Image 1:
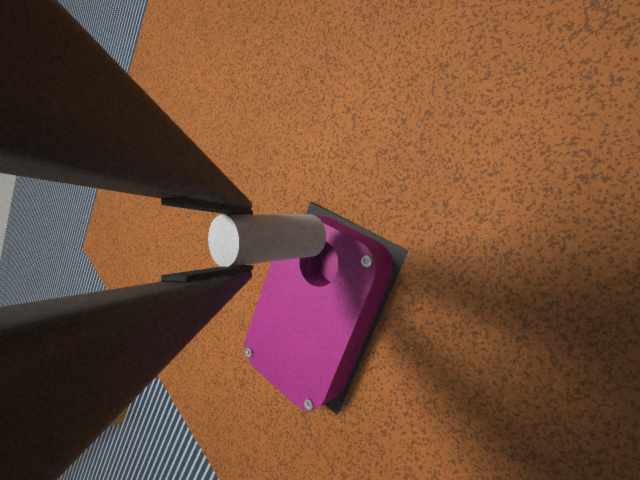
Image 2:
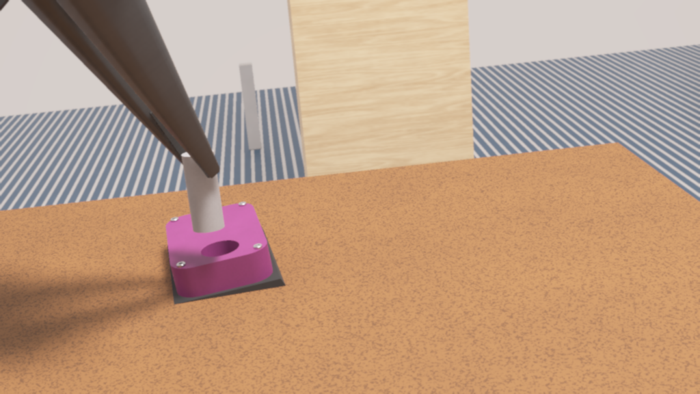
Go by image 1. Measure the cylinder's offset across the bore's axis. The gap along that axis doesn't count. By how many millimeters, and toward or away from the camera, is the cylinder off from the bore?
9.3 mm toward the camera.
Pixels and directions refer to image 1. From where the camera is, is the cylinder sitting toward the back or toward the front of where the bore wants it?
front
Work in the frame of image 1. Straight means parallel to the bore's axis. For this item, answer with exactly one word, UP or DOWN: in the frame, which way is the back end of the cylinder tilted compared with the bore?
DOWN
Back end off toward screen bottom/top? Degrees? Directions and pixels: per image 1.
Toward screen bottom, 3°
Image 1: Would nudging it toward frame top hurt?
Yes
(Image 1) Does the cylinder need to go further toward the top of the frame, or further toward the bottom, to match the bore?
Further toward the bottom
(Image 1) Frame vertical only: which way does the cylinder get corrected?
Toward the bottom
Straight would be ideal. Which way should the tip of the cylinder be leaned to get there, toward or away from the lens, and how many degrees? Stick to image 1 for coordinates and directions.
Away from the lens, 6°
